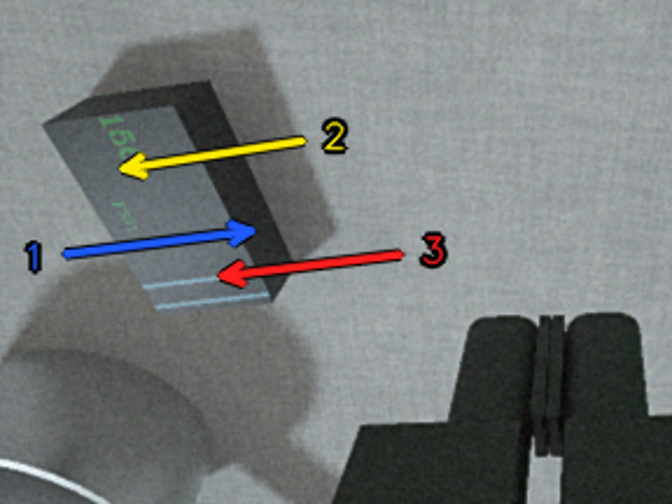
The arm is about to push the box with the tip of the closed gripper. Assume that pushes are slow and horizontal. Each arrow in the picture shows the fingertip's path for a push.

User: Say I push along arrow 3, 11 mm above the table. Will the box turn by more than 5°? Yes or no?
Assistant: Yes

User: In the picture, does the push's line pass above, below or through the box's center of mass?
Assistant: Below it

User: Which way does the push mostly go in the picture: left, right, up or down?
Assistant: left

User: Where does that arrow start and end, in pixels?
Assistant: From (399, 254) to (223, 276)
